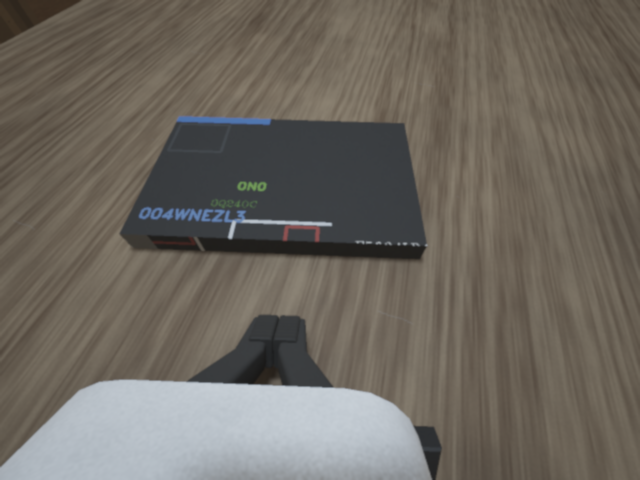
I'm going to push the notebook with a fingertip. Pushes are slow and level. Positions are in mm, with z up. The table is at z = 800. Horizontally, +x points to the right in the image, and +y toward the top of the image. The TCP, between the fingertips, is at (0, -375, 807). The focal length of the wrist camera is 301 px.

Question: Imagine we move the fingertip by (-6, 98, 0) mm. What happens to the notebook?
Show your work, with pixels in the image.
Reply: The push goes from (279, 328) to (282, 161).
In the image, it goes mostly up.
The center of mass is at (283, 178).
The push's line passes through the center of mass.
Pushing up, through the center of mass, slides it with almost no turn.
Answer: It slides along with almost no turn.

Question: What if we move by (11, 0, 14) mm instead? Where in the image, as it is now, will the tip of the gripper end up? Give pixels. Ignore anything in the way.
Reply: (305, 315)

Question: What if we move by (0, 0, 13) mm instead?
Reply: (275, 317)
